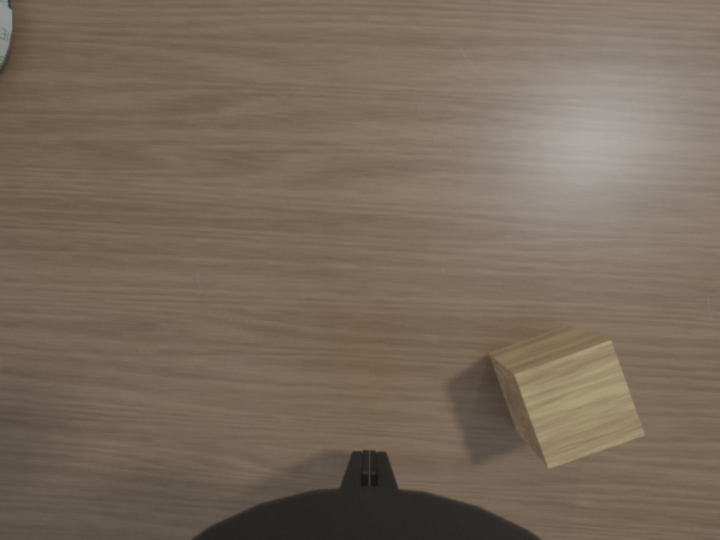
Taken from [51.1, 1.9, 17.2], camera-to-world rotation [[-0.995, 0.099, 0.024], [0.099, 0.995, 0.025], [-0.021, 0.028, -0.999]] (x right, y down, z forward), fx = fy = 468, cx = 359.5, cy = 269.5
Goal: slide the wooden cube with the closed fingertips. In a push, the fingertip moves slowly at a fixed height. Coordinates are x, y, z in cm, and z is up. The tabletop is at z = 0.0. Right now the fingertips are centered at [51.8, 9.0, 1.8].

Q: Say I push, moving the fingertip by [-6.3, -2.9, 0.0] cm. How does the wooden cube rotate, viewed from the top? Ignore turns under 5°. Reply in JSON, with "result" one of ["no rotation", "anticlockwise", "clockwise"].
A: {"result": "clockwise"}

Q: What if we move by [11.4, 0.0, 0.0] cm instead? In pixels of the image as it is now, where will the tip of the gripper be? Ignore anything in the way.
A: [32, 501]

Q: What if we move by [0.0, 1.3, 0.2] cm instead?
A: [373, 515]
